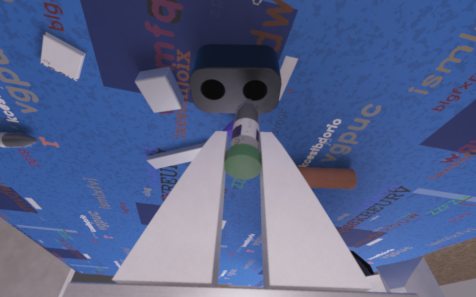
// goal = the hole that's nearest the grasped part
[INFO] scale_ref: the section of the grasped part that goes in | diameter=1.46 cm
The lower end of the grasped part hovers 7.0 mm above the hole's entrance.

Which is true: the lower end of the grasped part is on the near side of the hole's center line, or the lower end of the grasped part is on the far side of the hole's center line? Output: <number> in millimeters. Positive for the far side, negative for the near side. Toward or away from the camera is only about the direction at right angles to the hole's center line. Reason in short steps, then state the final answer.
Tip at (248, 101), hole at (255, 90)
Gap along the axis ≈ 7.0 mm
Pushed straight in, it lands at (248, 94)
Its miss has a component of 3.6 px to the far side
Scale that way ≈ 1.27 px/mm
Offset = 3.6 / 1.27 = 2.8 mm
So: +2.8
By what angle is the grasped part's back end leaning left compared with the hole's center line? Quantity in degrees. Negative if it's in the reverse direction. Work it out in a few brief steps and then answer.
Tip at (248, 101)
50 mm back along its center line: (243, 157)
If it were straight, that would be at (249, 164)
The difference has a component of 5.4 px left
At about 2.03 px/mm, that's 5.4 / 2.03 = 2.7 mm
Its back end leans asin(2.7 / 50) = 3° that way, so its tip points right
So: +3
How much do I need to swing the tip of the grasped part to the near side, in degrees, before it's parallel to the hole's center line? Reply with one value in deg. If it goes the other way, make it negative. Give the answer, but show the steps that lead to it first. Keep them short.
If it were straight, the grasped part would be seen about 38° from end-on
It's seen about 33° from end-on
Its back end leans 38 - 33 = 5° to the near side, so its tip points to the far side
So: +5
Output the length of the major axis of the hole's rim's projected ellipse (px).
25 px
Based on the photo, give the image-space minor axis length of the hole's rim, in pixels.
21 px
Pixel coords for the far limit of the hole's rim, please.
(255, 100)
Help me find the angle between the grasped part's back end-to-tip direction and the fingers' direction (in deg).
6 degrees
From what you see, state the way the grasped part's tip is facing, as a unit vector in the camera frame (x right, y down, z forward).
[0.09, -0.69, 0.71]
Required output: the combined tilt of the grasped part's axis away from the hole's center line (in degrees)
6 degrees
